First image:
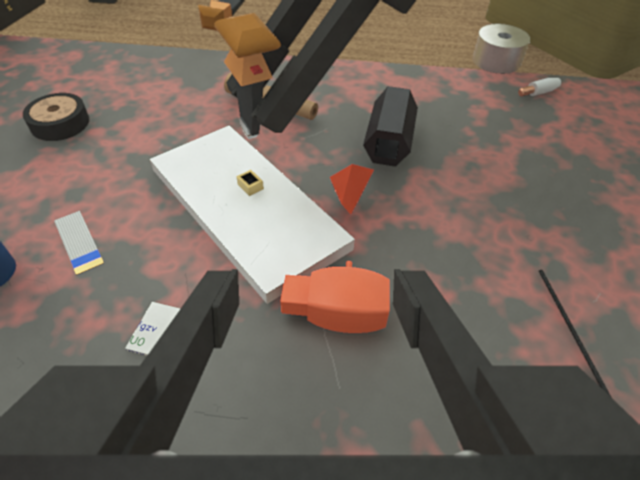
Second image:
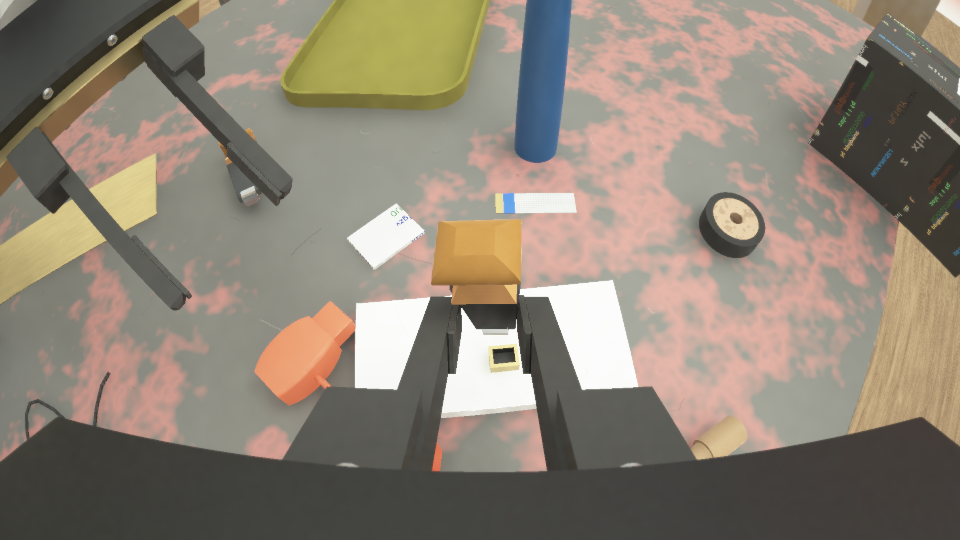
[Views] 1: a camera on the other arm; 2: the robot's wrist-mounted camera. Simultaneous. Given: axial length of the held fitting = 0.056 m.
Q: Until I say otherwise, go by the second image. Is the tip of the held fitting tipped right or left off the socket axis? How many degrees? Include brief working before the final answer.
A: Tip at [497, 329]
50 mm back along its center line: [478, 254]
If it were straight, that would be at [499, 250]
The difference has a component of 21.2 px left
At about 3.91 px/mm, that's 21.2 / 3.91 = 5.4 mm
Its top leans asin(5.4 / 50) = 6° that way, so its tip points right
So: 6° right

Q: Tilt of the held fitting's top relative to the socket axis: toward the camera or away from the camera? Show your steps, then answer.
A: Tip at [497, 329]
50 mm back along its center line: [478, 254]
If it were straight, that would be at [499, 250]
The difference has a component of 4.7 px toward the camera
At about 3.29 px/mm, that's 4.7 / 3.29 = 1.4 mm
Its top leans asin(1.4 / 50) = 2° that way, so its tip points away from the camera
So: toward

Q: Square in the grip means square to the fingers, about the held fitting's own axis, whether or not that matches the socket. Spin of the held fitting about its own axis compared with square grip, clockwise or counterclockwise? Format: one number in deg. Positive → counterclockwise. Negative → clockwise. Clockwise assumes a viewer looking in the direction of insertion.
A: -3

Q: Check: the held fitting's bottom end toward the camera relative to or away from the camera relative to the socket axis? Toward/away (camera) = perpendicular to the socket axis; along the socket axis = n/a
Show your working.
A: The second image: tip at [497, 329], socket at [503, 355]
The first image: tip at [249, 134], socket at [249, 178]
Let g be the gap along the axis, d the offset away from the second image's camera, and s the offset to the right in the second image
s ≈ -3.1 mm
In the second image it looks 8.8 mm out along the axis: 0.36 g + 0.93 d + 0.02 s = 8.8
In the first image it looks 20.8 mm out along the axis: 0.75 g - 0.21 d + 0.63 s = 20.8
Solving: g = 29.8 mm, d = -2.0 mm
So: toward

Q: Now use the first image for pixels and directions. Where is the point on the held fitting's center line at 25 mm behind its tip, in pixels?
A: [248, 90]

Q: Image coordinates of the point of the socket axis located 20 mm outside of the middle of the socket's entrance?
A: [245, 148]

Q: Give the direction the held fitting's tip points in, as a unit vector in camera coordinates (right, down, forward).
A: [-0.09, 0.59, 0.81]

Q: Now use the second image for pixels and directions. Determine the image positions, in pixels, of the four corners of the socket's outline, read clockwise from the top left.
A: [492, 349], [513, 347], [515, 361], [493, 364]

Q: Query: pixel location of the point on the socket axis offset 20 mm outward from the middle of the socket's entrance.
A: [505, 336]

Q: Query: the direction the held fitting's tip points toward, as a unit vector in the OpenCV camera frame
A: [0.11, 0.50, 0.86]

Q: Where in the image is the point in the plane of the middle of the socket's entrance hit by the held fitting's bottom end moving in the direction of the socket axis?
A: [496, 359]

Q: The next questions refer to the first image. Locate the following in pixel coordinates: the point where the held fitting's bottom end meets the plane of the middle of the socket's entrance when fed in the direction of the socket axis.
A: [255, 180]
